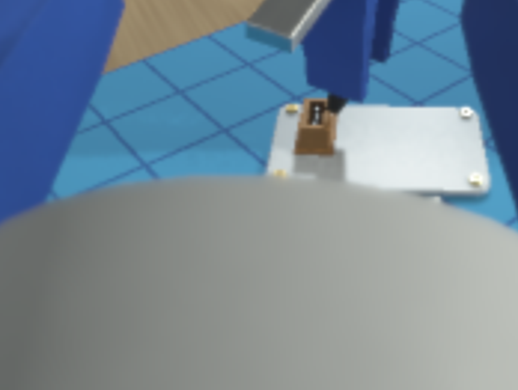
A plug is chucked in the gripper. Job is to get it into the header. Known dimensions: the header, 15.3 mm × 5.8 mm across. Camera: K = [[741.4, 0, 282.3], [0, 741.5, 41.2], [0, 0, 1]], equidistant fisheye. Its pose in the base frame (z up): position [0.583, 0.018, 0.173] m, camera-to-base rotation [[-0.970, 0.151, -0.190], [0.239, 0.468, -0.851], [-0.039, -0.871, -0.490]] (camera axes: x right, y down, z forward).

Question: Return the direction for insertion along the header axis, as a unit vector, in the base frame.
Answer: [0.00, 0.00, -1.00]
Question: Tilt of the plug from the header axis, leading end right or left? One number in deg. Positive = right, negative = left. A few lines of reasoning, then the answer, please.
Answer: Leading end at (338, 103)
10 mm back along its center line: (344, 81)
If it were straight, that would be at (338, 80)
The difference has a component of 5.2 px right
At about 2.72 px/mm, that's 5.2 / 2.72 = 1.9 mm
Its tail end leans asin(1.9 / 10) = 11° that way, so its leading end points left
=> -11
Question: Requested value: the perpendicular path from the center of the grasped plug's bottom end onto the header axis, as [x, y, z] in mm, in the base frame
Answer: [8.8, -0.4, 0.0]
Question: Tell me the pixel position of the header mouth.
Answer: (316, 112)
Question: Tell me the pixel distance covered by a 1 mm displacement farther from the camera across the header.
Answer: 1.5
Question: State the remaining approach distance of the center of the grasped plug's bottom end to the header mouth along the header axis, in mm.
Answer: 2.8 mm
